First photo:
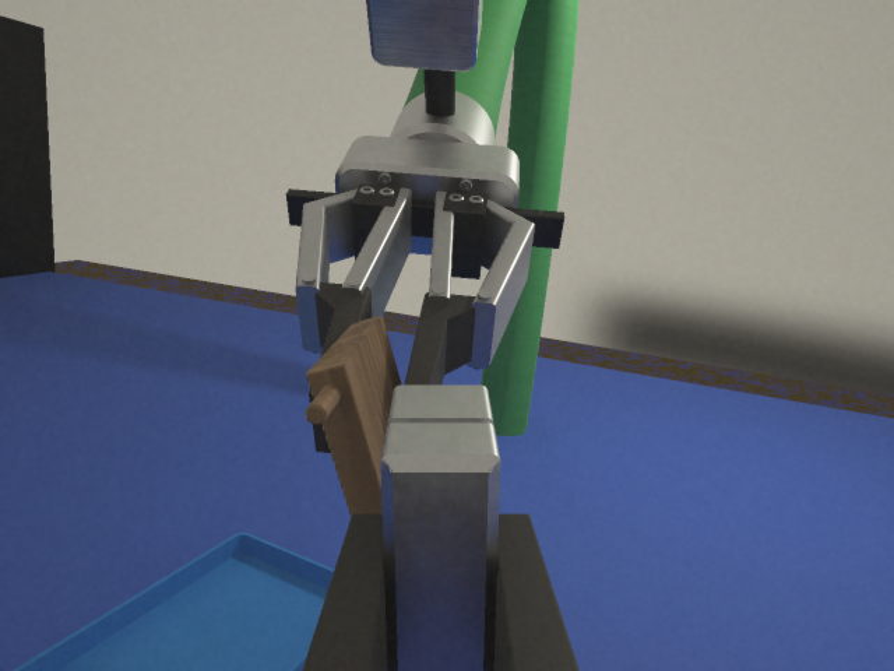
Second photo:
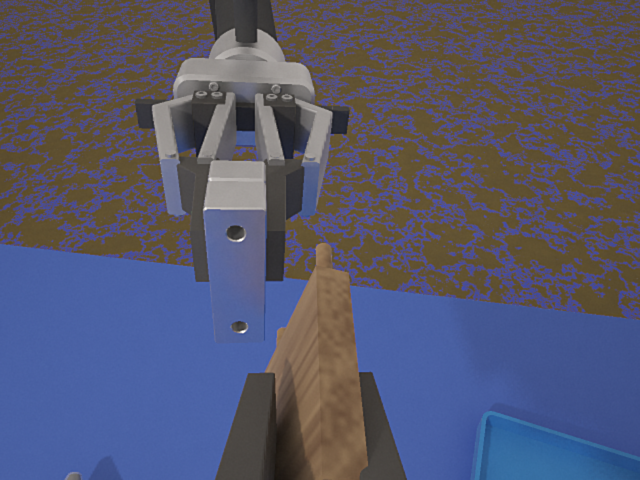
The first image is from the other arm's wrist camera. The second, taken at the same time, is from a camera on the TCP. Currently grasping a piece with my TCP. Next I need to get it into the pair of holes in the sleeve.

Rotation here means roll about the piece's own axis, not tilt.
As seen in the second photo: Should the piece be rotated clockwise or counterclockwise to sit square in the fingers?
counterclockwise

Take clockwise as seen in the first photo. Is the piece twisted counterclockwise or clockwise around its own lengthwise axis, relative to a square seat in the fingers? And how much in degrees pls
18.8 deg counterclockwise
